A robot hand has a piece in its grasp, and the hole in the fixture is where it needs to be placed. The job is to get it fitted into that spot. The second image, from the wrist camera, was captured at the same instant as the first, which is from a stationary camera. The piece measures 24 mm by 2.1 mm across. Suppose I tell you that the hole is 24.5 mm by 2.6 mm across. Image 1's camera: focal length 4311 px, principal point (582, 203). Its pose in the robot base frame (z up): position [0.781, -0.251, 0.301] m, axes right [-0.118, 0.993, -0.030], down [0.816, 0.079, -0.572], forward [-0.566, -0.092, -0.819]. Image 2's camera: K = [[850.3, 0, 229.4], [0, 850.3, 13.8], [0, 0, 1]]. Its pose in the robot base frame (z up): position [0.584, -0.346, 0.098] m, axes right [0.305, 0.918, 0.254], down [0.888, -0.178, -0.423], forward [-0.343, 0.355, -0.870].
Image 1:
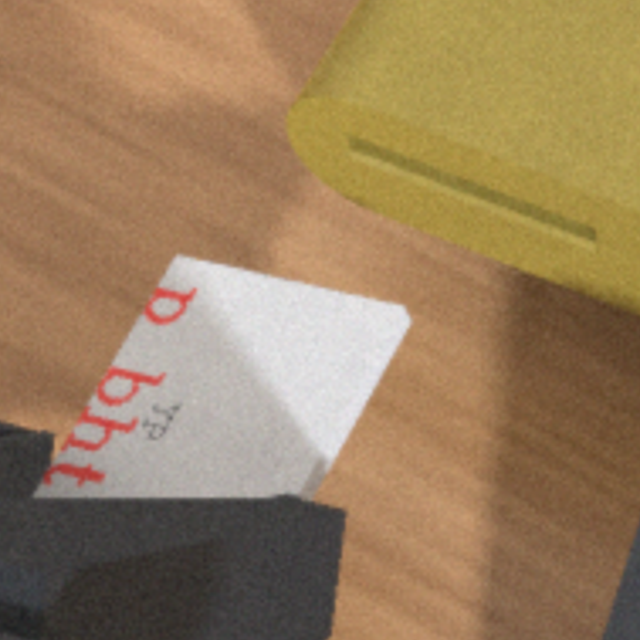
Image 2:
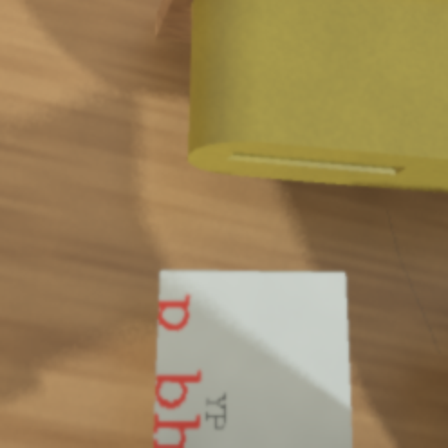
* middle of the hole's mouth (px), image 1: (467, 191)
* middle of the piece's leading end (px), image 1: (293, 286)
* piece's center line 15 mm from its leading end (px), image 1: (214, 422)
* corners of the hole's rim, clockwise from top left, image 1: (344, 136), (591, 230), (592, 247), (346, 152)
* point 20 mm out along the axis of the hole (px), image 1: (363, 363)
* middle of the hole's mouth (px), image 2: (317, 163)
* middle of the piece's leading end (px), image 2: (252, 271)
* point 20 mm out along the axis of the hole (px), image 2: (323, 313)
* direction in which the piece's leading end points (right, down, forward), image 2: [0.01, -0.92, 0.40]
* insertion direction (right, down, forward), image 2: [0.01, -0.90, 0.44]
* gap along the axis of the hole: 15 mm
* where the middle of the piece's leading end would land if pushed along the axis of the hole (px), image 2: (252, 158)
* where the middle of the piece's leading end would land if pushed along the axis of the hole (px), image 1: (373, 157)
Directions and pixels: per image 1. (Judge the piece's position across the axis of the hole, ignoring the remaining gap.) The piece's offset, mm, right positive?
-9 mm
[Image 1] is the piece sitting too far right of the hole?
no
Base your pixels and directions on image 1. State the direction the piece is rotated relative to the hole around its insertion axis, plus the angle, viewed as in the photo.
counterclockwise, 15°
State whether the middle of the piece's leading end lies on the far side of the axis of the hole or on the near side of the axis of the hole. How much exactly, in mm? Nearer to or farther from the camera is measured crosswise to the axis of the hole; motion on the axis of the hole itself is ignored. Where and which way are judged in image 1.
4 mm to the far side
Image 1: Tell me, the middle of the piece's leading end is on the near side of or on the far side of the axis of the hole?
far side
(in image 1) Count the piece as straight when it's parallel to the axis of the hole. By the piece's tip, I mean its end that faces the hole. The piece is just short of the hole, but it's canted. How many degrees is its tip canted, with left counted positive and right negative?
+2°
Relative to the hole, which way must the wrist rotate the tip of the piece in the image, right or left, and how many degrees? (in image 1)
Right, 2 degrees
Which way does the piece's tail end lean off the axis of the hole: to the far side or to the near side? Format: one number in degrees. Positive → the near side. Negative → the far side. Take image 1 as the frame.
-2
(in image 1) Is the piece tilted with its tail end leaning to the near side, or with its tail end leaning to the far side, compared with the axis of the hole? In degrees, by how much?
2° to the far side
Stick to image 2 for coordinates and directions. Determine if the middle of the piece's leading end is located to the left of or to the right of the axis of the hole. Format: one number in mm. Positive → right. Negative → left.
-9
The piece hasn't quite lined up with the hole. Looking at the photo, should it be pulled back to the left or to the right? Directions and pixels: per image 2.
It should be pulled back to the right.
